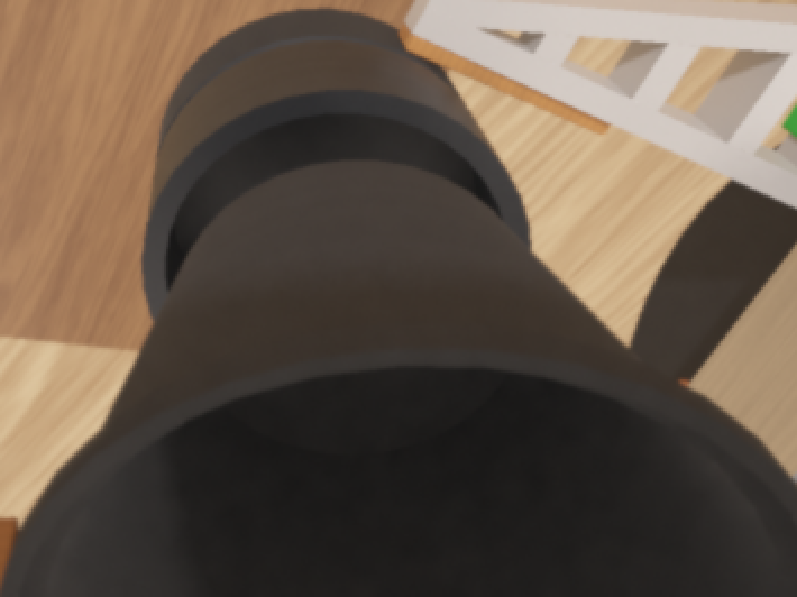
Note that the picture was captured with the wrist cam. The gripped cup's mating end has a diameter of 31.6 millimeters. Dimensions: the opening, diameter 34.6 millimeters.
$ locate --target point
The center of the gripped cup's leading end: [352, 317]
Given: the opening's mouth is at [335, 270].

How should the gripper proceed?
Swing the gripped cup's back end 2.1° to the right, pivoting on its leading end. Shift the gripped cup 2.4 mm away from the viewer. Then push it straight in.

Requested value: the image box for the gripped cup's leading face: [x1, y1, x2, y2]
[175, 160, 531, 454]

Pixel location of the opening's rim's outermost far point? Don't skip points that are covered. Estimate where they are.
[364, 406]

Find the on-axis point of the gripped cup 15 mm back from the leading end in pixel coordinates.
[371, 443]

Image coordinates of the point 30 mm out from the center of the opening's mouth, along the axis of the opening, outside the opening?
[382, 499]

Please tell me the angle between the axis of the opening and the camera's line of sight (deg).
32.9°

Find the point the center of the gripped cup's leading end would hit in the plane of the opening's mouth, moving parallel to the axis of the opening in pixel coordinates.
[337, 249]
